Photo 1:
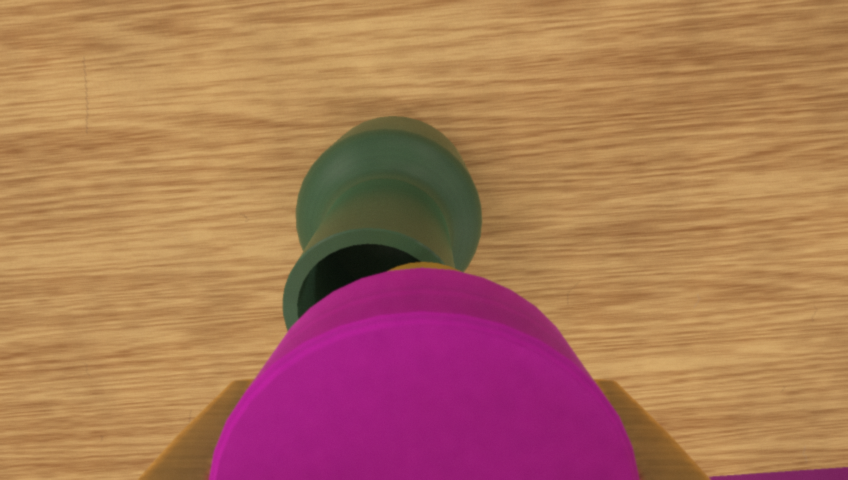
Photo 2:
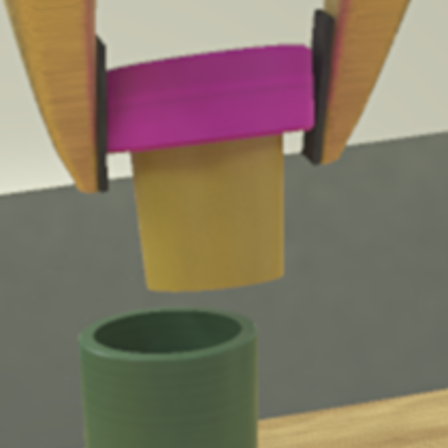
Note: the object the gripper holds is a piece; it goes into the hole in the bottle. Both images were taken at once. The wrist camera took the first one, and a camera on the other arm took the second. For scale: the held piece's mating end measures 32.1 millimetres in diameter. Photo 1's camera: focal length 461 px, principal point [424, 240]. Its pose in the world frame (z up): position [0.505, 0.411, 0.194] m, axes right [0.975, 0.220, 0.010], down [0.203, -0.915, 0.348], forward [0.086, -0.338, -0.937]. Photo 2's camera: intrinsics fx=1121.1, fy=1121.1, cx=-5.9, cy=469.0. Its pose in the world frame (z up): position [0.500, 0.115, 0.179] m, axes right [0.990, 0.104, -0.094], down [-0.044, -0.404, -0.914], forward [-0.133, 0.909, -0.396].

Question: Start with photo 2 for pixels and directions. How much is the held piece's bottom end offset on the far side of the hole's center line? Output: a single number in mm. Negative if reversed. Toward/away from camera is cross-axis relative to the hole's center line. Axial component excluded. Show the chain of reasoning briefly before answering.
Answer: Photo 2: leading end at [214, 280], hole at [166, 330]
Photo 1: leading end at [424, 333], hole at [372, 313]
Let g be the gap along the axis, d the offset away from photo 2's camera, and s the offset to the right in photo 2
s ≈ 10.8 mm
In photo 2 it looks 10.5 mm out along the axis: 0.96 g + 0.29 d - 0.01 s = 10.5
In photo 1 it looks 2.1 mm out along the axis: 0.5 g - 0.87 d + 0.05 s = 2.1
Solving: g = 9.9 mm, d = 3.9 mm
Final answer: 3.9
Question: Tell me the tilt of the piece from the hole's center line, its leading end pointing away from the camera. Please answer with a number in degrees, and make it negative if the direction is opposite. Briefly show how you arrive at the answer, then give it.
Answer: If it were straight, the piece would be seen about 75° from end-on
It's seen about 83° from end-on
Its rear end leans 83 - 75 = 8° away from the camera, so its leading end points towards the camera
Final answer: -8
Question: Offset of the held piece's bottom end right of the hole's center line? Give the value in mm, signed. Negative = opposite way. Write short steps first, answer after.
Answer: Leading end at [214, 280], hole at [166, 330]
Gap along the axis ≈ 9.9 mm
Pushed straight in, it lands at [215, 323]
Its miss has a component of 48.8 px right
Scale that way ≈ 4.53 px/mm
Offset = 48.8 / 4.53 = 10.8 mm
Final answer: 10.8
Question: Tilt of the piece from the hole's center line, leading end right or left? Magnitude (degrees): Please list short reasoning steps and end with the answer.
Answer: Leading end at [214, 280]
30 mm back along its center line: [205, 140]
If it were straight, that would be at [212, 141]
The difference has a component of 6.6 px left
At about 4.8 px/mm, that's 6.6 / 4.8 = 1.4 mm
Its rear end leans asin(1.4 / 30) = 3° that way, so its leading end points right
Final answer: right, 3°
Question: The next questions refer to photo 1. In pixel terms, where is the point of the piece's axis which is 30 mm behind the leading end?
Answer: [424, 424]
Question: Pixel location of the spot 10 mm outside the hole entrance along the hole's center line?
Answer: [367, 338]
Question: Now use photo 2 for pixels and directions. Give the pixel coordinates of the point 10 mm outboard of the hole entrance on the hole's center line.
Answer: [165, 287]
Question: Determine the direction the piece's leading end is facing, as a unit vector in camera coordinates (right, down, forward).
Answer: [0.12, 0.96, 0.27]
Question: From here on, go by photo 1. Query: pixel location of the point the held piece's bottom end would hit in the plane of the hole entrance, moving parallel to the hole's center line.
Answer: [423, 309]
